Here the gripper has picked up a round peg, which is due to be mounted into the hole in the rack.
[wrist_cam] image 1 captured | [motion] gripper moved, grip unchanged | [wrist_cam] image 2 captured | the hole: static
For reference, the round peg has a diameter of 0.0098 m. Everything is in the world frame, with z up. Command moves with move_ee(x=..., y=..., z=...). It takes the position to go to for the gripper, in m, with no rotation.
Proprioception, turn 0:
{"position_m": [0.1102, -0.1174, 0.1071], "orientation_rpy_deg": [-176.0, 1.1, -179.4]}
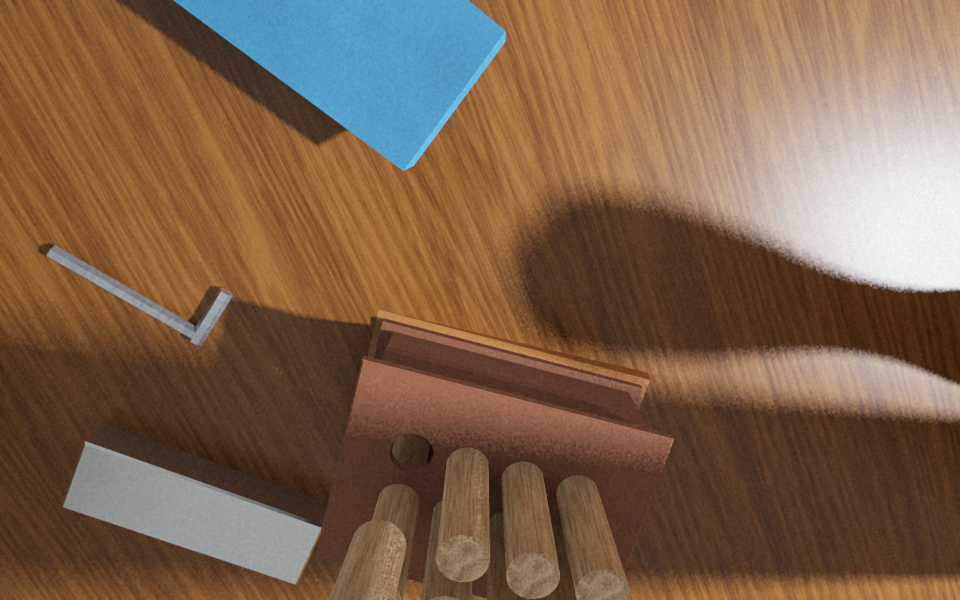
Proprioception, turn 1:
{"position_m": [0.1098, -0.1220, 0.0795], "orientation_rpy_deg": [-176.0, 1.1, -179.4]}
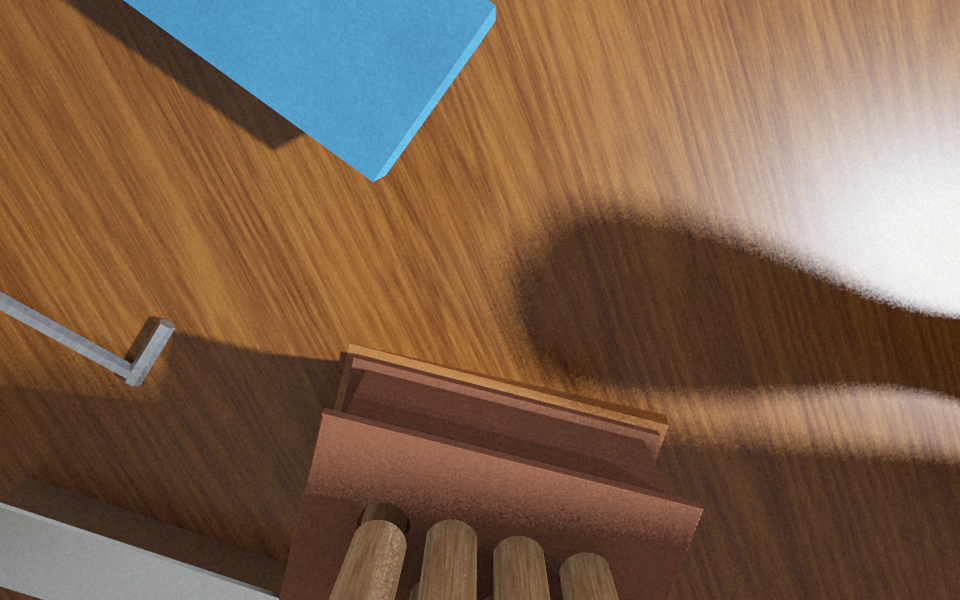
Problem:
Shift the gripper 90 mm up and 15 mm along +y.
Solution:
move_ee(x=0.1098, y=-0.1070, z=0.1695)
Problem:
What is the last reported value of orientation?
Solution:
[-176.0, 1.1, -179.4]
